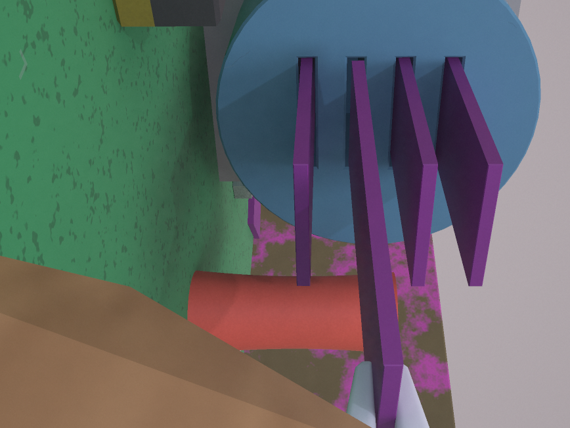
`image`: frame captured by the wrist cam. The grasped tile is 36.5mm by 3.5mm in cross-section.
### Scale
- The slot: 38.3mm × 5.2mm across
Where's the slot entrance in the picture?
(354, 115)

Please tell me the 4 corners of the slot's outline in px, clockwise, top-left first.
(347, 58), (364, 58), (360, 167), (344, 167)

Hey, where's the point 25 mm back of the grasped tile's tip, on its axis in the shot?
(361, 168)

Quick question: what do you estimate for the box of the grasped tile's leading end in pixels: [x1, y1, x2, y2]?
[348, 60, 364, 161]

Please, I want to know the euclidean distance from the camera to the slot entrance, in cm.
21.1 cm

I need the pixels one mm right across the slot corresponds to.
3.2

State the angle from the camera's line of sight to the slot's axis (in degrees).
27

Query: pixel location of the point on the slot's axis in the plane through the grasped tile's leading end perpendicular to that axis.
(355, 130)

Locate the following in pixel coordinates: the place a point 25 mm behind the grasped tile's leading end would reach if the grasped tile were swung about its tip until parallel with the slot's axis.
(359, 157)

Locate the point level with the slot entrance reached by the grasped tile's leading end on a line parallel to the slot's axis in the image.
(354, 99)

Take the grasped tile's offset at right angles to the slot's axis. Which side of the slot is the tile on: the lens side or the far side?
the lens side

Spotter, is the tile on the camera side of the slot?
Yes

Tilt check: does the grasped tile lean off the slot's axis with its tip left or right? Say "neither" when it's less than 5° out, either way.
neither

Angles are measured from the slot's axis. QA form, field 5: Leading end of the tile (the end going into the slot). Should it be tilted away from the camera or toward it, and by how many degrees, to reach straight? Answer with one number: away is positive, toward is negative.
9°

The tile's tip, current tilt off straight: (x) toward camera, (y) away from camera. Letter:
x

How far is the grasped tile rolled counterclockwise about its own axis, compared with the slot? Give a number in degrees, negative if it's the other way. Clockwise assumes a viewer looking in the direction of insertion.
0
